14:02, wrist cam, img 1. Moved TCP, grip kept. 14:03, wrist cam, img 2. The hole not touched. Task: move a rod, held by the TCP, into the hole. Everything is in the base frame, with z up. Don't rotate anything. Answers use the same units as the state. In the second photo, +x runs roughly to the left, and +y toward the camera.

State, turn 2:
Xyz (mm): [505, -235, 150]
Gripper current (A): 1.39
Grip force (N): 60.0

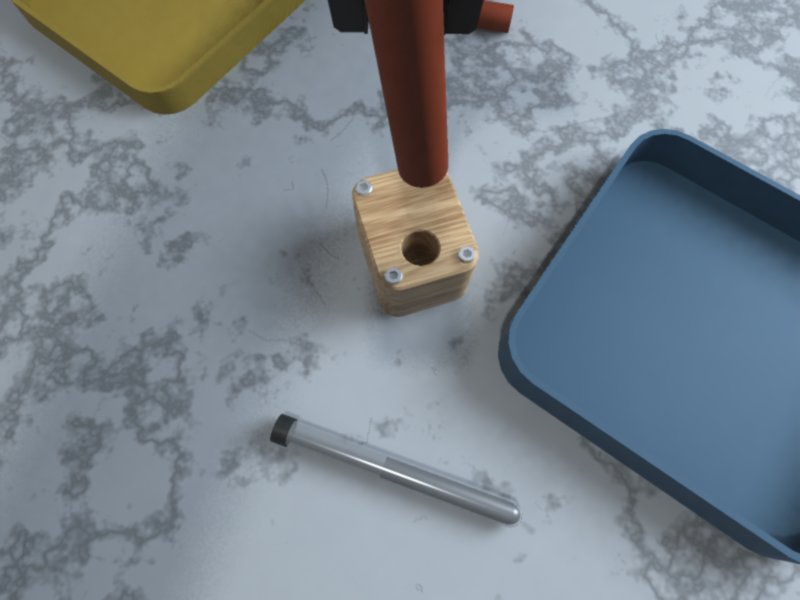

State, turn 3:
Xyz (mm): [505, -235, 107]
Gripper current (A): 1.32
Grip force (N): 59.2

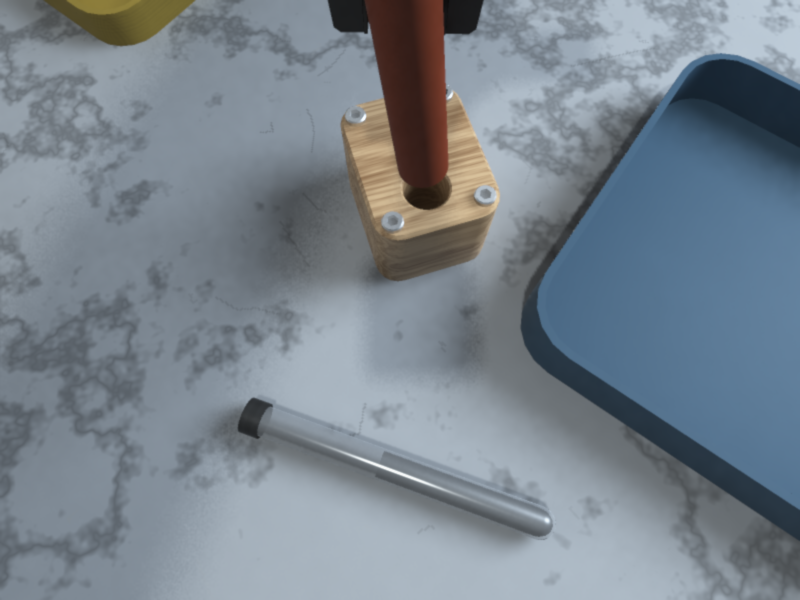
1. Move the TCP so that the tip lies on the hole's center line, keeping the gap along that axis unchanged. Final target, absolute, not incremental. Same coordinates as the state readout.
[503, -242, 107]
